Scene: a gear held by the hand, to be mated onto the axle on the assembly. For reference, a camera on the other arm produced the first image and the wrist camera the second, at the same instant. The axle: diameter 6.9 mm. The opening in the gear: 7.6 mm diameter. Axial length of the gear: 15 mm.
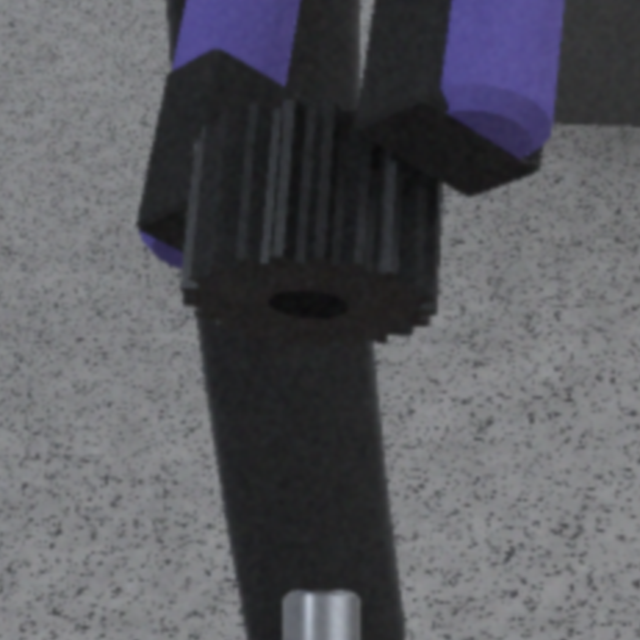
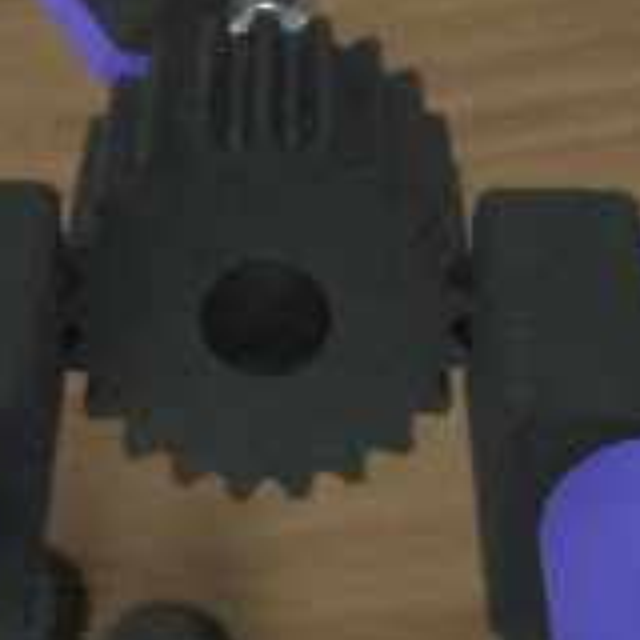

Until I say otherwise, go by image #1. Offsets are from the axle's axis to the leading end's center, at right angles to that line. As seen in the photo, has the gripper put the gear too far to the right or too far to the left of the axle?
It has put it too far to the left.
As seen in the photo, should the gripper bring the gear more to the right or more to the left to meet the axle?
It should bring it more to the right.
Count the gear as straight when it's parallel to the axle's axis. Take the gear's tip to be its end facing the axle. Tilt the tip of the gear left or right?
Right
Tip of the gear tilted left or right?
Left
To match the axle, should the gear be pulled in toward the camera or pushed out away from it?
Pushed out
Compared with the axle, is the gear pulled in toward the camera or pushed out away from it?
Pulled in
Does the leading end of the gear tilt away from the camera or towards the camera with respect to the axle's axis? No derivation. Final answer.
towards
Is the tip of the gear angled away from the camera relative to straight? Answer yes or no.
no
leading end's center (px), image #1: [308, 305]
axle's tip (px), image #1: [321, 593]
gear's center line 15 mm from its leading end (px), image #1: [319, 160]
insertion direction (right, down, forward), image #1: [-0.01, 0.96, -0.28]
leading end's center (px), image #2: [268, 183]
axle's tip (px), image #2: [271, 49]
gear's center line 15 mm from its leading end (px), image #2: [265, 317]
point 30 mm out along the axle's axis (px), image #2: [267, 237]
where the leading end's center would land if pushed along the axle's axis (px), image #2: [272, 23]
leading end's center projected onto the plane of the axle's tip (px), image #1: [304, 591]
